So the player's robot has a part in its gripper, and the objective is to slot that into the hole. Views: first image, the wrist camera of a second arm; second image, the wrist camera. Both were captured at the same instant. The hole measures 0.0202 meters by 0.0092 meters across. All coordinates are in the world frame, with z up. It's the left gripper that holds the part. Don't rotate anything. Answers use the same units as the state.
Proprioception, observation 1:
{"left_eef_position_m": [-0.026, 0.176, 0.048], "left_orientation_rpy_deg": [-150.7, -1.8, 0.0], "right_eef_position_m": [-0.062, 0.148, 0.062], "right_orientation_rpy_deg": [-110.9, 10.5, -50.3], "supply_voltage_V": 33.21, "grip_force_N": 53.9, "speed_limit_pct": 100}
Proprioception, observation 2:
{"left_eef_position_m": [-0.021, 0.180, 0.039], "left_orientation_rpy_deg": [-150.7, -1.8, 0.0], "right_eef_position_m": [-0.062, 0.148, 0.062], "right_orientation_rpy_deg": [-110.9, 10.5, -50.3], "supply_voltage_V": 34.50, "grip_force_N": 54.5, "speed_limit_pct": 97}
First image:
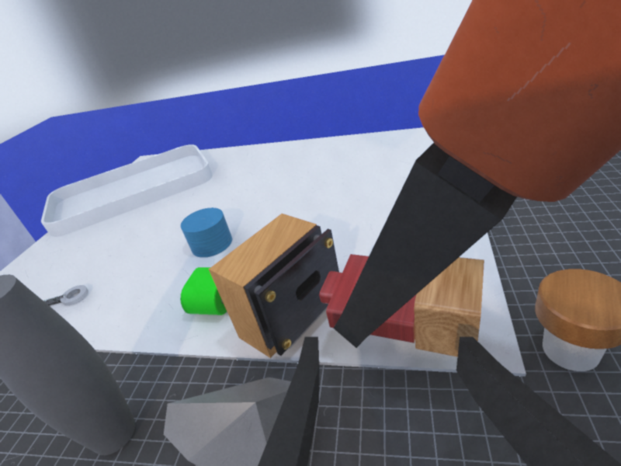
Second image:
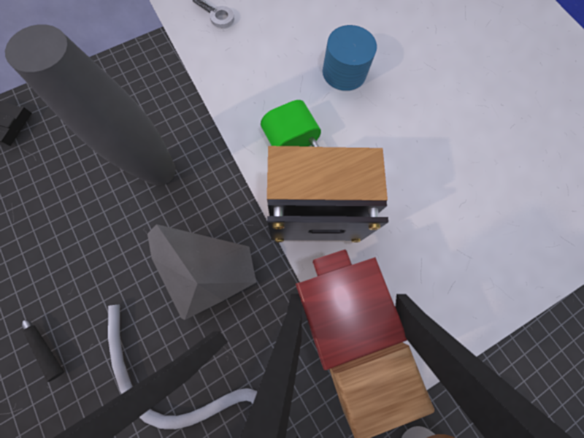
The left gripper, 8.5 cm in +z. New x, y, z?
[-0.021, 0.180, 0.124]
